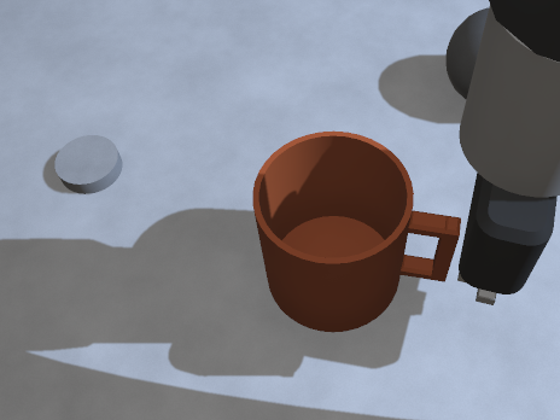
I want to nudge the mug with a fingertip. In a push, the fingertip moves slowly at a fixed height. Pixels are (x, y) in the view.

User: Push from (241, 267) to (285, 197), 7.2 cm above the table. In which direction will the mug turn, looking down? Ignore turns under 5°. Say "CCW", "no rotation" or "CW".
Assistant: CW
